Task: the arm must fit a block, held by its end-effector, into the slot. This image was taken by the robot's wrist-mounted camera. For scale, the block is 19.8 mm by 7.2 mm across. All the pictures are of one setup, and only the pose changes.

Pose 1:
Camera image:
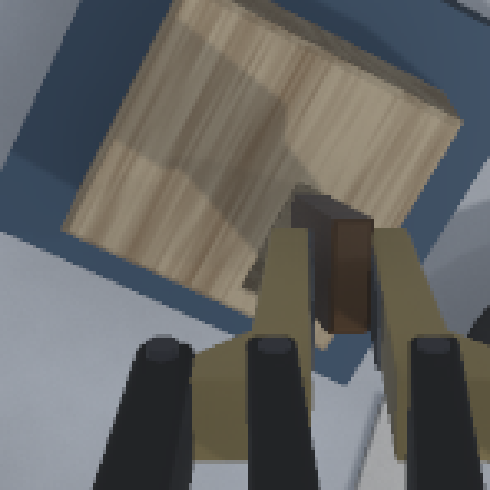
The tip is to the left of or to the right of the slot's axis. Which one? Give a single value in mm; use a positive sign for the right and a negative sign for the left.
2.2
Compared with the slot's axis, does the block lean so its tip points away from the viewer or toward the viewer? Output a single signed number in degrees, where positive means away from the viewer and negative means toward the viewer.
14
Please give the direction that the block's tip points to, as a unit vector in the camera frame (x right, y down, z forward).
[-0.19, -0.07, 0.98]

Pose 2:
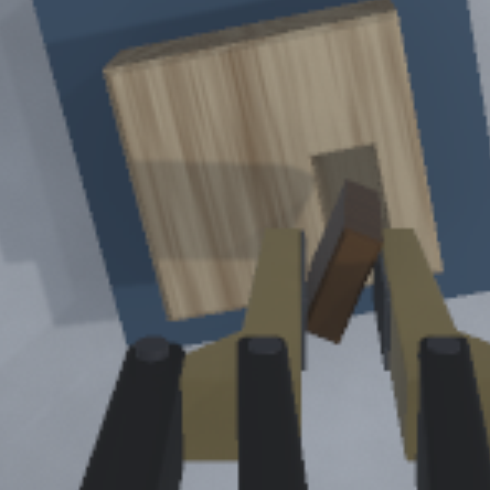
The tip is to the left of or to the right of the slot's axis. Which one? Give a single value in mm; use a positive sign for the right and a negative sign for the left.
-2.2
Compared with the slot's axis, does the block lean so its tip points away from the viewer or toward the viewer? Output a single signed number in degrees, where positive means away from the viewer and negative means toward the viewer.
5
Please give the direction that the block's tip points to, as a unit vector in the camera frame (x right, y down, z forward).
[0.06, -0.20, 0.98]

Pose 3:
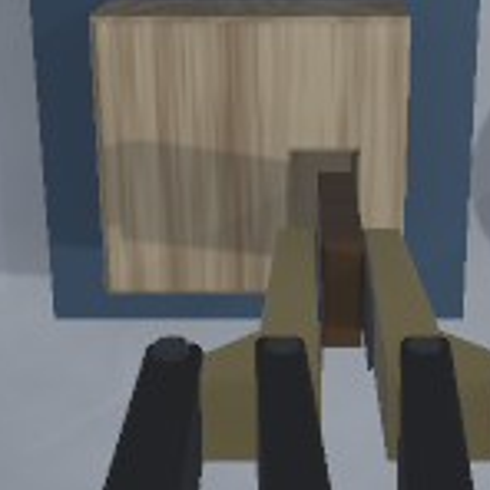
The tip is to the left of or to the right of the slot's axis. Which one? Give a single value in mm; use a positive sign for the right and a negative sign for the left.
2.3
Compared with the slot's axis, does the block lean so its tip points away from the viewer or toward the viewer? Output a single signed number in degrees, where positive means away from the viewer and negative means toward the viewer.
0
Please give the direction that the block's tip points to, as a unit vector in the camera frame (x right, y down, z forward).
[0.00, -0.30, 0.95]

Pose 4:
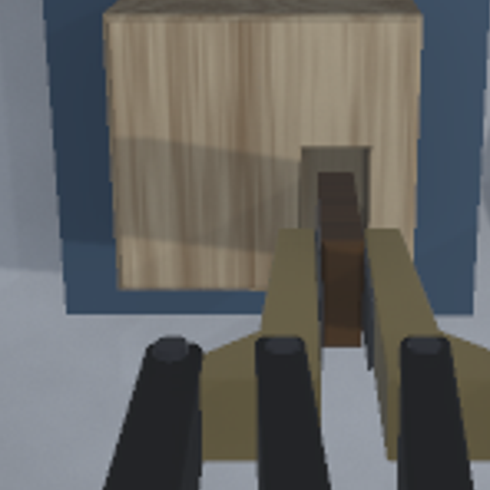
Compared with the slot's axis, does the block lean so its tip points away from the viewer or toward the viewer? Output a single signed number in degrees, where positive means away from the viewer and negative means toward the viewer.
0
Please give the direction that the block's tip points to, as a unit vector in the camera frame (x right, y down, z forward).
[0.00, -0.30, 0.95]

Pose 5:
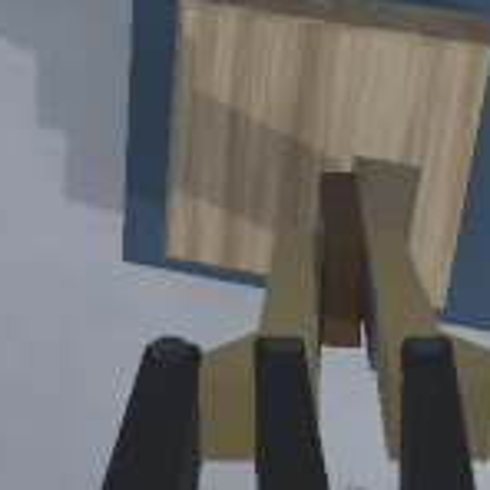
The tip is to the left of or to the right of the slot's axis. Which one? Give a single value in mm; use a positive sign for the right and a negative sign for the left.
-8.5
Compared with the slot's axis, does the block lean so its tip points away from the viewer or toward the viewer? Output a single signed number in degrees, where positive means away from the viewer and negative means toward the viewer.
8
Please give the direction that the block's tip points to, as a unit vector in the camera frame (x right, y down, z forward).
[0.00, -0.30, 0.95]

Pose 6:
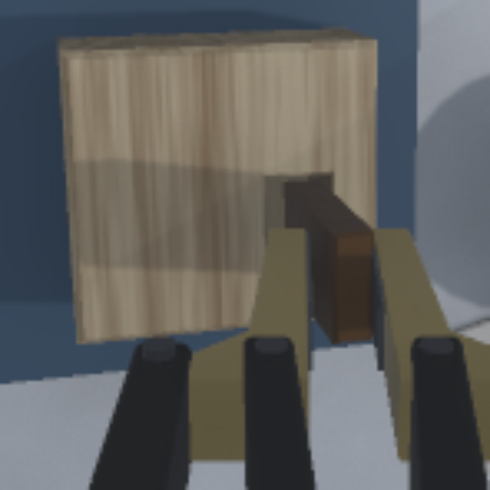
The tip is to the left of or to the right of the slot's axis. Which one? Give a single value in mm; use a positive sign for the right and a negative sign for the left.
0.2
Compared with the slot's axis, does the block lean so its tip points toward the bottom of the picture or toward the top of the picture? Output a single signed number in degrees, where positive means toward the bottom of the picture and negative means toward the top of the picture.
0
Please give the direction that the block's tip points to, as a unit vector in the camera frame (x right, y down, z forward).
[-0.24, -0.22, 0.95]

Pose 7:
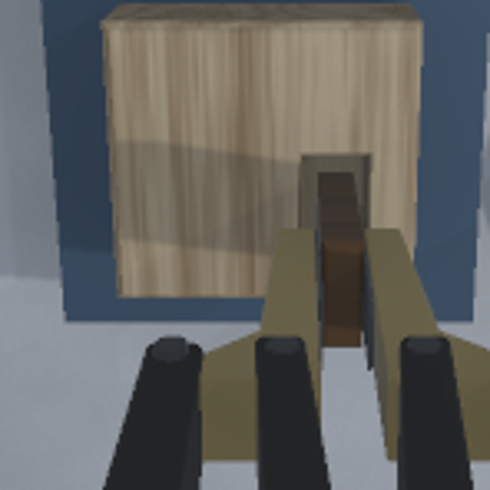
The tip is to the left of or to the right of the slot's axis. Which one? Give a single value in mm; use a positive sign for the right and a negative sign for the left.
0.0
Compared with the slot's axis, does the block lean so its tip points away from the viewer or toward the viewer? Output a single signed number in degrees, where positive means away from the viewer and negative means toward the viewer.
0
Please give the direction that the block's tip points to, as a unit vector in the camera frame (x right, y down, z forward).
[0.00, -0.30, 0.95]

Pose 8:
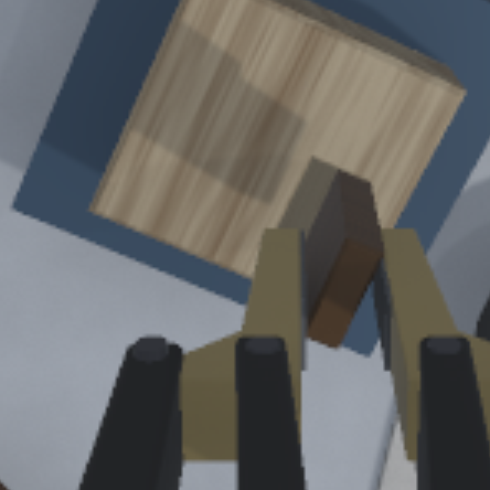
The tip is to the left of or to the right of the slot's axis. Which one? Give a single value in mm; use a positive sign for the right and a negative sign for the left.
4.4
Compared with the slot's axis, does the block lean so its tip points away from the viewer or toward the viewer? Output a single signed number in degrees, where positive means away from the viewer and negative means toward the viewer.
1
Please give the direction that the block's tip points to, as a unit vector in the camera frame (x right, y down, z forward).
[0.00, -0.30, 0.95]
